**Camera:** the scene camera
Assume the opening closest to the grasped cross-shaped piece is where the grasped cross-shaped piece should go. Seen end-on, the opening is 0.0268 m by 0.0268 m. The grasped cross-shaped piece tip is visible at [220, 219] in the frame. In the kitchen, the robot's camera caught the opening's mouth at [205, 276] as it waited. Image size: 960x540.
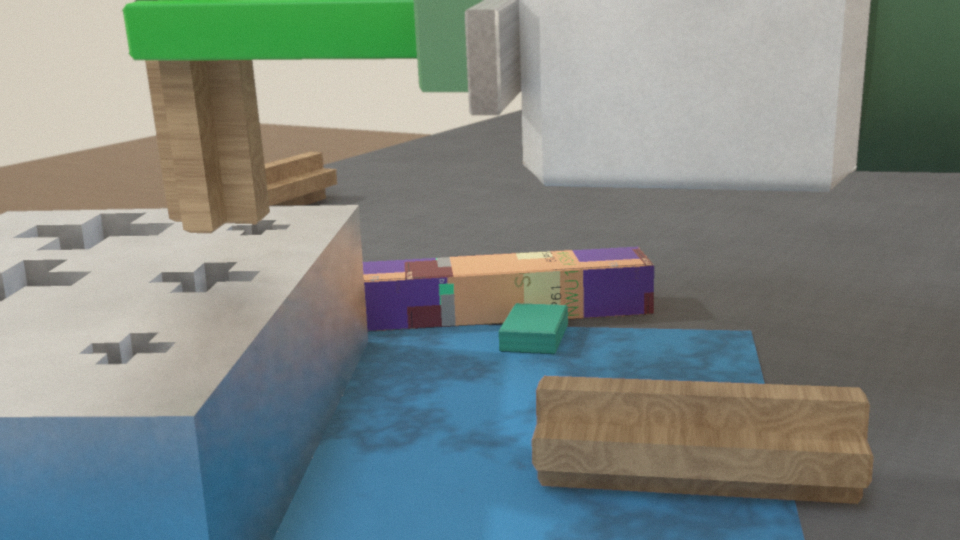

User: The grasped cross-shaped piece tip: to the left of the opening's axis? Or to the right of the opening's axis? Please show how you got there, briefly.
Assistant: Bottom at [220, 219], opening at [205, 276]
Gap along the axis ≈ 11.2 mm
Pushed straight in, it lands at [224, 259]
Its miss has a component of 21.2 px right
Scale that way ≈ 3.85 px/mm
Offset = 21.2 / 3.85 = 5.5 mm
Answer: Right

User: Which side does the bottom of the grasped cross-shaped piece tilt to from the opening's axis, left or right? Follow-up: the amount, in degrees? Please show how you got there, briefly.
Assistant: Bottom at [220, 219]
30 mm back along its center line: [205, 110]
If it were straight, that would be at [208, 109]
The difference has a component of 2.8 px left
At about 3.92 px/mm, that's 2.8 / 3.92 = 0.7 mm
Its back end leans asin(0.7 / 30) = 1° that way, so its bottom points right
Answer: 1° right

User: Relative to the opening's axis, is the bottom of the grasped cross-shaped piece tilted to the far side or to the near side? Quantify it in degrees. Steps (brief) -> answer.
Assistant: Bottom at [220, 219]
30 mm back along its center line: [205, 110]
If it were straight, that would be at [208, 109]
The difference has a component of 0.9 px to the near side
At about 0.48 px/mm, that's 0.9 / 0.48 = 1.9 mm
Its back end leans asin(1.9 / 30) = 4° that way, so its bottom points to the far side
Answer: 4° to the far side

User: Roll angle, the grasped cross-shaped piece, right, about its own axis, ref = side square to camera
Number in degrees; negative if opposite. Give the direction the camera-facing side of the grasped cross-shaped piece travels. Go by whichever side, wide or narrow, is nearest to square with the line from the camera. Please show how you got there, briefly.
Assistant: Across its bottom, its midline runs from [181, 218] to [260, 220]
Square to the camera, that would run from [175, 224] to [263, 214]
So it's rolled about 28° left
Answer: -28

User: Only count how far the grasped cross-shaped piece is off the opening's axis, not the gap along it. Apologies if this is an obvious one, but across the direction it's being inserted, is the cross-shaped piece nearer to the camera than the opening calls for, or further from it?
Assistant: further

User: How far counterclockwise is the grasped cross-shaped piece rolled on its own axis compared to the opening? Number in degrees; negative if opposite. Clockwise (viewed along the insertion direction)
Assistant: -9

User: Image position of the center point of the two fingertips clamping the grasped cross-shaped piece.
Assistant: [166, 21]

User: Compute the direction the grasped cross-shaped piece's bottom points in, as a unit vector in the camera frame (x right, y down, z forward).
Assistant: [0.04, 0.94, 0.35]

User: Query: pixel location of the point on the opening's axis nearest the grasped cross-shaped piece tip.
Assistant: [200, 235]
